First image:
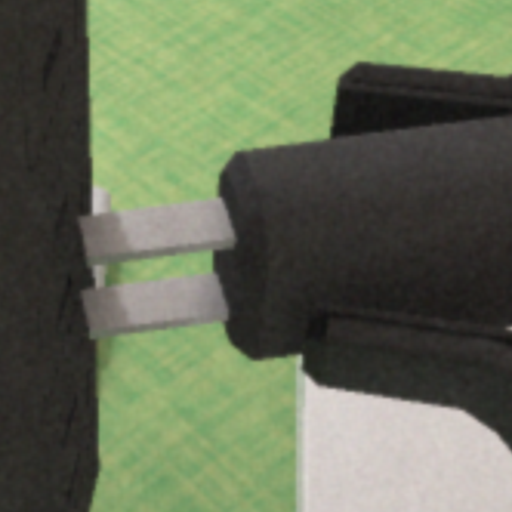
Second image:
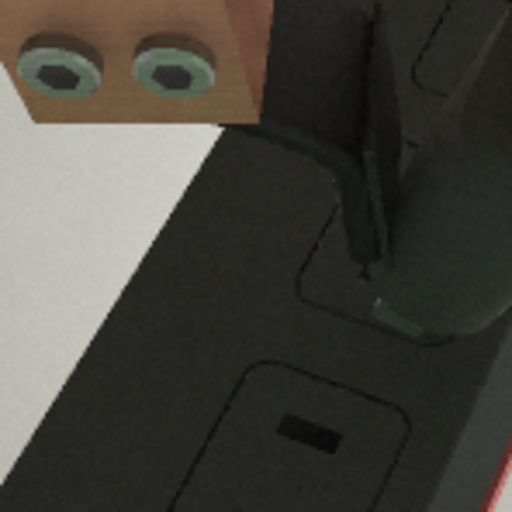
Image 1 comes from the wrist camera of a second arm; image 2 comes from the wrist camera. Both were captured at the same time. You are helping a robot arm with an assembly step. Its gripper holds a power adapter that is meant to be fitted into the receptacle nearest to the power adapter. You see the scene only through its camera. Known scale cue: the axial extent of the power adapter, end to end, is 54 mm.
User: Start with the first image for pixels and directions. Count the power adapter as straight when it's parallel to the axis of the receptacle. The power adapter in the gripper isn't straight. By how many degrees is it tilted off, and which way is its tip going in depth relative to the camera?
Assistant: 15°, tip toward the camera
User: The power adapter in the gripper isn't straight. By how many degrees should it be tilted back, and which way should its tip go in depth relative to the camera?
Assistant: 15°, tip away from the camera
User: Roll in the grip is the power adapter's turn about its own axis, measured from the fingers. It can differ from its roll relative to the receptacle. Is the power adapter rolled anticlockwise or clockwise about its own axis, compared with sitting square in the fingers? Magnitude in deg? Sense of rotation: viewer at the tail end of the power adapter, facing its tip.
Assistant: 22 deg clockwise
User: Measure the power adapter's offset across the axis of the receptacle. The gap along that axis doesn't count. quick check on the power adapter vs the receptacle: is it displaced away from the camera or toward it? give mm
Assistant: away from the camera, 7 mm
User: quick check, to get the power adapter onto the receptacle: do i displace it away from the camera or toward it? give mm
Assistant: toward the camera, 7 mm
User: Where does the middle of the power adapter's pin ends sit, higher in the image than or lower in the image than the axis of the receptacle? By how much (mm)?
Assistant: 1 mm lower
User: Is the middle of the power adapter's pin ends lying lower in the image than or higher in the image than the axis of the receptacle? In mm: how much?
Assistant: 1 mm lower
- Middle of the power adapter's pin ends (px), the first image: (80, 279)
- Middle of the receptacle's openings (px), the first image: (62, 263)
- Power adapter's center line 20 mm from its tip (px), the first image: (253, 256)
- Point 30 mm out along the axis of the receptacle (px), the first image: (344, 304)
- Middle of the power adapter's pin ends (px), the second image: (414, 278)
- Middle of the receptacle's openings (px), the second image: (410, 237)
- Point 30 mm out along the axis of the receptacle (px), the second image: (390, 94)
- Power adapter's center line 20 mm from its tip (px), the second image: (464, 218)
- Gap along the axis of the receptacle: 1 mm
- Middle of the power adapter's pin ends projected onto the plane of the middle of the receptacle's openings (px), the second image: (415, 283)
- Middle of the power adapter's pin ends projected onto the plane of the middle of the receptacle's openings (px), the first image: (70, 277)
